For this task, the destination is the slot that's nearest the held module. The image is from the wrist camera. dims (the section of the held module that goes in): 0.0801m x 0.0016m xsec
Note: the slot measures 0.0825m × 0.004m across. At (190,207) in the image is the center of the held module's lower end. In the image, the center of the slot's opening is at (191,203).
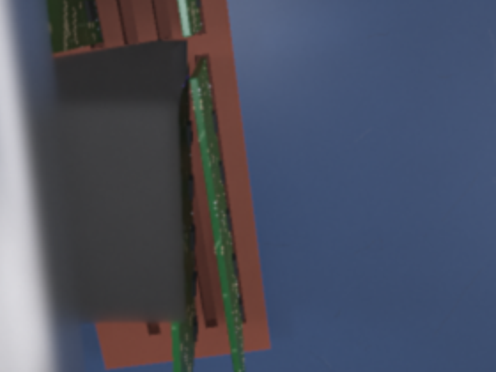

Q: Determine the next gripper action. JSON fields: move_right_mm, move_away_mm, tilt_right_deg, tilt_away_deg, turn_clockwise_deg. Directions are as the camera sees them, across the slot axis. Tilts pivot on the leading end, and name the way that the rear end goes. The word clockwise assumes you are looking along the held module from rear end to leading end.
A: {"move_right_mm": 0.2, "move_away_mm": 0.4, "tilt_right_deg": 0, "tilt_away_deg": -1, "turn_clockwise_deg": -7}

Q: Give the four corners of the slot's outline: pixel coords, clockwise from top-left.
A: (161,59), (175,57), (217,326), (205,328)

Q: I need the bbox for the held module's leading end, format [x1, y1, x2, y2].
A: [183, 69, 196, 326]

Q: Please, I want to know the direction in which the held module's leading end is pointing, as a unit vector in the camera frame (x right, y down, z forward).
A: [-0.02, -0.38, 0.92]

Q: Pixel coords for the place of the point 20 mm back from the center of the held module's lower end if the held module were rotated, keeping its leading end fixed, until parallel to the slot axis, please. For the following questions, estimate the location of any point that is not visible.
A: (186,229)

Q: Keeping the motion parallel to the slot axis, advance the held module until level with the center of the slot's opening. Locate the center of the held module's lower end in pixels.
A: (191,202)

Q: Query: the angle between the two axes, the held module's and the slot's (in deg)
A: 1
